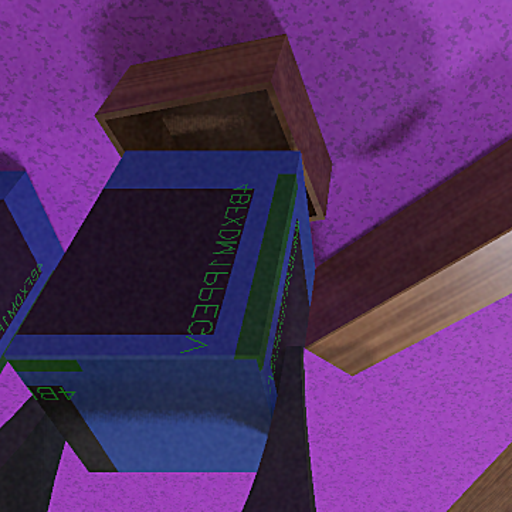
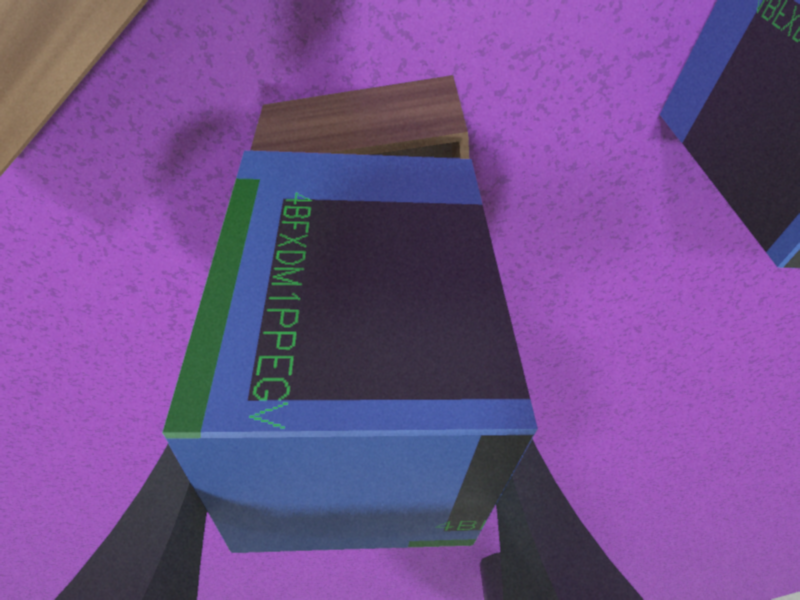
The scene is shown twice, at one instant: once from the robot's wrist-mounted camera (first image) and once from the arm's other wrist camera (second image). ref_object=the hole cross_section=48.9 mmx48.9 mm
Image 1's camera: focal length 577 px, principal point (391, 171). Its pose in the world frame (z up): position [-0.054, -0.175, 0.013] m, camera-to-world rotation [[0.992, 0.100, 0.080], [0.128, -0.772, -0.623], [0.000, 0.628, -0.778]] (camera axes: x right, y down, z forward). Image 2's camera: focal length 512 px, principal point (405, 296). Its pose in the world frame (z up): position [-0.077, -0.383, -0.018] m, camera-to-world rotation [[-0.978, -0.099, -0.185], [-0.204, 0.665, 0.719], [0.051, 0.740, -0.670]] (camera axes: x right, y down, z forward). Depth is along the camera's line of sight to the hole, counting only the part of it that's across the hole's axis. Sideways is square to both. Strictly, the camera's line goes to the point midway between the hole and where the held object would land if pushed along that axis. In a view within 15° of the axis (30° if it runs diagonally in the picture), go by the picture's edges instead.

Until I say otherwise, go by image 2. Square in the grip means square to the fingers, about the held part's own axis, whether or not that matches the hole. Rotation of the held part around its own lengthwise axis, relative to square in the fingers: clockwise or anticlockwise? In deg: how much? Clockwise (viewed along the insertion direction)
0°
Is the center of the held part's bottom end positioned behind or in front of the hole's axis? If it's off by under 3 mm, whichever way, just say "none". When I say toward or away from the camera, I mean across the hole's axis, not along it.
In front
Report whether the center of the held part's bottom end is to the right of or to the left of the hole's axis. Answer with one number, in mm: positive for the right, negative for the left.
-4
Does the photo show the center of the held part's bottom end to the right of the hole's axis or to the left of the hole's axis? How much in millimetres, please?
Left, 4 mm
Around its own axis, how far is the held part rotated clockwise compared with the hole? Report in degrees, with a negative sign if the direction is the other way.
12
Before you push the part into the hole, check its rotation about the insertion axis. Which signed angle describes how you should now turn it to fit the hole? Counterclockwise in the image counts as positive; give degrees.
+12°
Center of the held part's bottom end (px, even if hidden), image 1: (229, 213)
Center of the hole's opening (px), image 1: (218, 171)
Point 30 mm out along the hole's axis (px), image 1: (191, 241)
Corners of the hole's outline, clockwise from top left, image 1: (104, 120), (266, 89), (317, 215), (178, 237)
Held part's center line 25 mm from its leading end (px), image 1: (208, 277)
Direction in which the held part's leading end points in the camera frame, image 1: [0.00, -0.63, 0.78]
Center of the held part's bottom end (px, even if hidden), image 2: (358, 238)
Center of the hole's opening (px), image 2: (375, 233)
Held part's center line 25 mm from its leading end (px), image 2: (357, 316)
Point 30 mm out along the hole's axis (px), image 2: (376, 317)
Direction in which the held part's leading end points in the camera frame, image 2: [-0.05, -0.74, 0.67]
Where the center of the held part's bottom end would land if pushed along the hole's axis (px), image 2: (359, 210)
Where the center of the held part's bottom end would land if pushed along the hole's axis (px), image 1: (236, 189)
